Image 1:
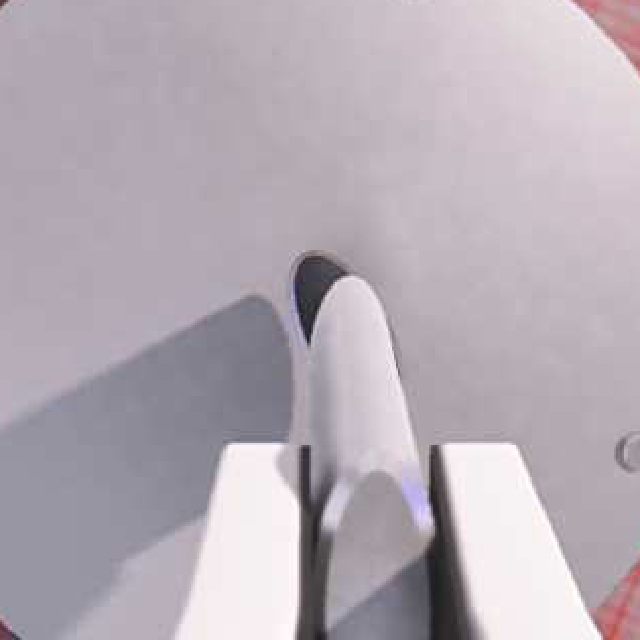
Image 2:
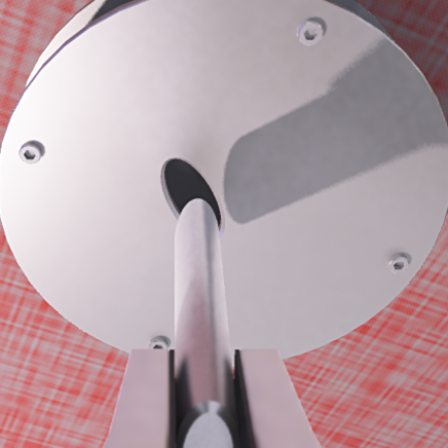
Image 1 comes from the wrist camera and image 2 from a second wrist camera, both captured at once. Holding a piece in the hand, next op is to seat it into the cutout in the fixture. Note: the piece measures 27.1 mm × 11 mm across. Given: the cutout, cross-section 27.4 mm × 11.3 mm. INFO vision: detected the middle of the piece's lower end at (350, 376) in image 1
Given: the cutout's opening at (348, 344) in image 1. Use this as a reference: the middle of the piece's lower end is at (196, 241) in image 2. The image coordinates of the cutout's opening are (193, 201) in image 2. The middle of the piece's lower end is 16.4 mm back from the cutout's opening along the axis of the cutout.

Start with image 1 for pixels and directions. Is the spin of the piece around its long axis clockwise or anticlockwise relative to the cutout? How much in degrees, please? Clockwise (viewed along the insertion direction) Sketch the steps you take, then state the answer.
Across its tip, its midline runs from (317, 376) to (382, 376)
Matched to the cutout, that would run from (320, 390) to (379, 362)
So it's rolled about 25° clockwise
Answer: clockwise, 25°

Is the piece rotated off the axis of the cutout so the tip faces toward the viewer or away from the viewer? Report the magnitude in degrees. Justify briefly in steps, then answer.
If it were straight, the piece would be seen about 19° from end-on
It's seen about 19° from end-on
Its tail end leans 19 - 19 = 0°
Answer: 0°
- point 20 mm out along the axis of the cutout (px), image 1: (353, 392)
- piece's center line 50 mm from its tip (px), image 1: (371, 558)
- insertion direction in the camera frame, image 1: [0.00, -0.08, 1.00]
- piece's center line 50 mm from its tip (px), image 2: (205, 412)
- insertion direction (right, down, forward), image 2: [0.00, -0.49, 0.87]
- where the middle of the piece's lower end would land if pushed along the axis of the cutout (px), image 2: (194, 204)
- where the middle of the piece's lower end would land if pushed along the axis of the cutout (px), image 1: (345, 338)
